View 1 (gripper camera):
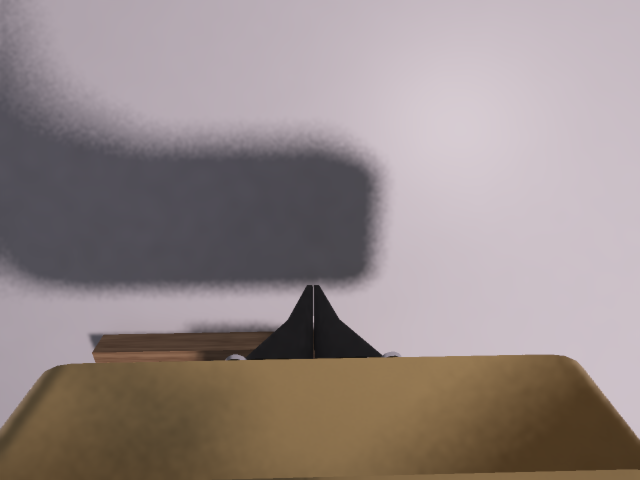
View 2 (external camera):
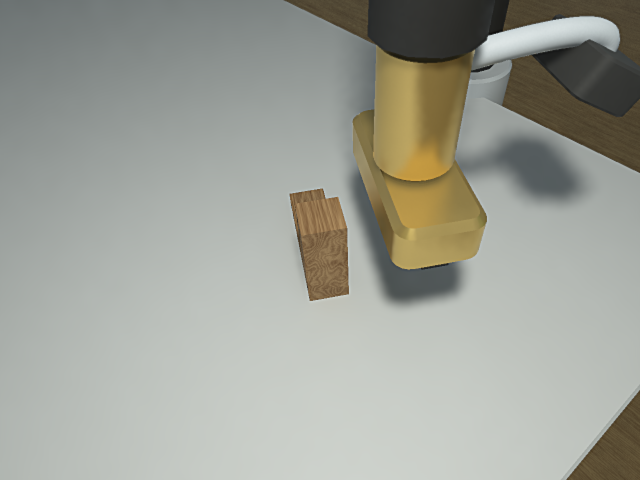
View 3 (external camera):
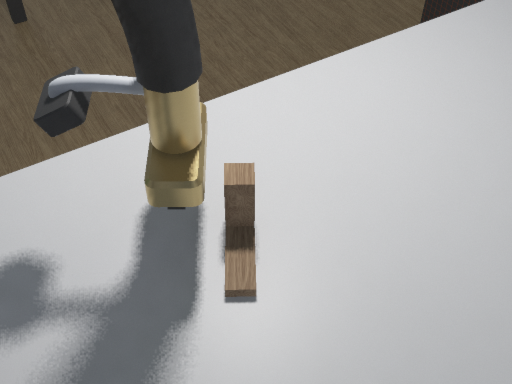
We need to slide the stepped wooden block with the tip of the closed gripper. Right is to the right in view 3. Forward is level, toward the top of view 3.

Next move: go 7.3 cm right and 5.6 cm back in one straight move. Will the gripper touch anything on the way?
Yes
